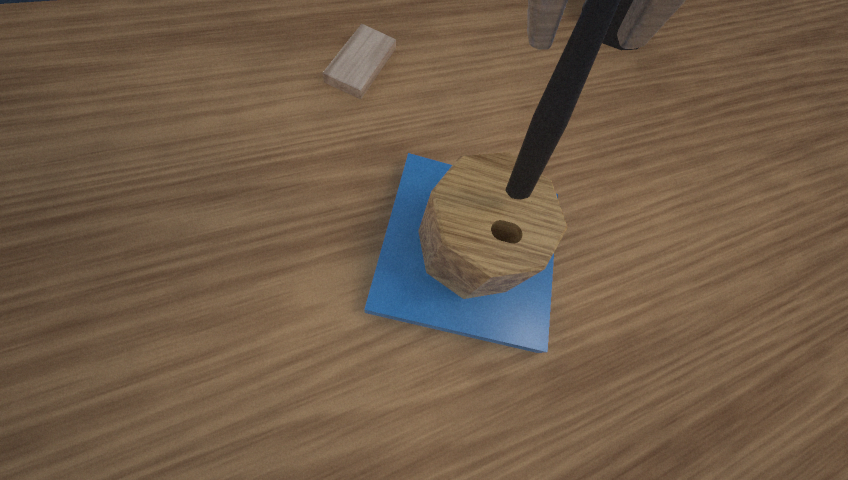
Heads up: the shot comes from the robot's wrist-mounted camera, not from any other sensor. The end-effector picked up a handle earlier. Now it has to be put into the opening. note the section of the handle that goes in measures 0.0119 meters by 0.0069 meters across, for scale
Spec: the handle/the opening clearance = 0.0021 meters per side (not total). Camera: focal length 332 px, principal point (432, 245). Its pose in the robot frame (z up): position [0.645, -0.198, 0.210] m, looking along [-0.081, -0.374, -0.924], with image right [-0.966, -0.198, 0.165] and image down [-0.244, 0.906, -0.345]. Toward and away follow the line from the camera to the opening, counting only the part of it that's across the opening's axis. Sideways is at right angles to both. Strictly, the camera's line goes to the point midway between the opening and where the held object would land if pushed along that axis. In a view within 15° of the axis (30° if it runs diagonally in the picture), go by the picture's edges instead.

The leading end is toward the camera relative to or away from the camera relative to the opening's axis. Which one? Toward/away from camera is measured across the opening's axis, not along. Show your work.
Leading end at (516, 195), opening at (506, 231)
Gap along the axis ≈ 9.2 mm
Pushed straight in, it lands at (509, 204)
Its miss has a component of 22.5 px away from the camera
Scale that way ≈ 1.71 px/mm
Offset = 22.5 / 1.71 = 13.2 mm
Answer: Away

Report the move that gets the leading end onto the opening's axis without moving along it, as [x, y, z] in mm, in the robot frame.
[-0.6, 15.5, 0.0]

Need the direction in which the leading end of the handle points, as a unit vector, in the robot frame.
[-0.17, -0.02, -0.98]

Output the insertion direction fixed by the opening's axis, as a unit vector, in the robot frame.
[0.00, 0.00, -1.00]

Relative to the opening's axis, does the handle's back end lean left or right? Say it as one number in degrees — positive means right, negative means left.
-8

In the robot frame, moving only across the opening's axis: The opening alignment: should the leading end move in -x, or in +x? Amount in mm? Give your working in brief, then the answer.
Move right ≈ 8.2 mm, along [-0.87, 0.49, 0.00]
Move away from the camera ≈ -13.2 mm, along [-0.49, -0.87, 0.00]
x: 8.2 × -0.87 + -13.2 × -0.49 = -0.7 mm
Answer: -x, 0.7 mm

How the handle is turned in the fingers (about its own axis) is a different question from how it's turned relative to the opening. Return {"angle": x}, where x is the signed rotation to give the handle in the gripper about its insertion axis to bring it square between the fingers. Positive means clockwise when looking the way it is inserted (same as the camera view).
{"angle": -13}

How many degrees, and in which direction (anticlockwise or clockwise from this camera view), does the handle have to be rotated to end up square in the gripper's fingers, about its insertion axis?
13°, anticlockwise

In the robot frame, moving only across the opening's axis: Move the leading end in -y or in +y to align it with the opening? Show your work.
Move right ≈ 8.2 mm, along [-0.87, 0.49, 0.00]
Move away from the camera ≈ -13.2 mm, along [-0.49, -0.87, 0.00]
y: 8.2 × 0.49 + -13.2 × -0.87 = 15.5 mm
Answer: +y
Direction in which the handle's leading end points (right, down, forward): [0.01, 0.36, 0.93]
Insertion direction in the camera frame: [-0.16, 0.35, 0.92]
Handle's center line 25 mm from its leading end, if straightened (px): (540, 165)
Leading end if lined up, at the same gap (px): (514, 224)
